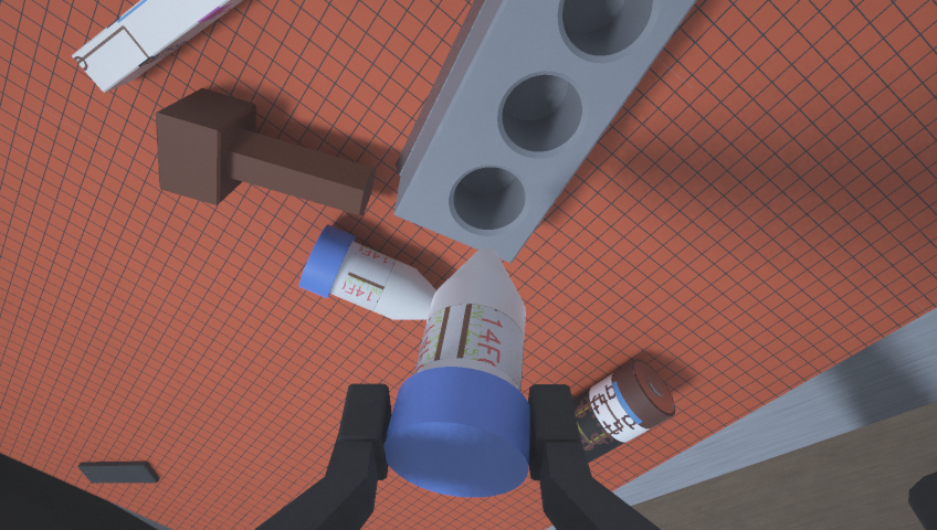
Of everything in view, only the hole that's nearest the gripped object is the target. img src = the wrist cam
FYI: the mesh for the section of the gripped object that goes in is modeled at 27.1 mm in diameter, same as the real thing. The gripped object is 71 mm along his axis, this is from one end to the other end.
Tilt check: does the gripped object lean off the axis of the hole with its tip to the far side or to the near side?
near side
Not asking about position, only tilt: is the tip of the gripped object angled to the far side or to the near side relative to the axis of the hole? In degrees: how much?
near side, 4°
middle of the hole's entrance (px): [489, 202]
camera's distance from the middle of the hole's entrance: 20.4 cm
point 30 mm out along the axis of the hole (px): [494, 247]
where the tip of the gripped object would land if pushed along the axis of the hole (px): [482, 195]
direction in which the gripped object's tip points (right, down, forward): [0.13, -0.66, 0.74]
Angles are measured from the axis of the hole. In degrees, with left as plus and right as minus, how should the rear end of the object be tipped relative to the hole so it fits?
-9°
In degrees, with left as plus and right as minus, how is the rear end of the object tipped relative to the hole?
+9°
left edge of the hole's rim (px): [453, 205]
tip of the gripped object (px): [486, 255]
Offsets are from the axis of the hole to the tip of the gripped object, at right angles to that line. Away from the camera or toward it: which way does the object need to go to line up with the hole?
away
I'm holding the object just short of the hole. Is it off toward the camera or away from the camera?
It's off toward the camera.
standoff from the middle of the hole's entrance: 38.5 mm
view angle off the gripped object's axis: 41°
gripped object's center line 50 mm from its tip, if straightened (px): [496, 375]
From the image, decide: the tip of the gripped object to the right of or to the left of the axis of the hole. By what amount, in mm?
left, 2.6 mm
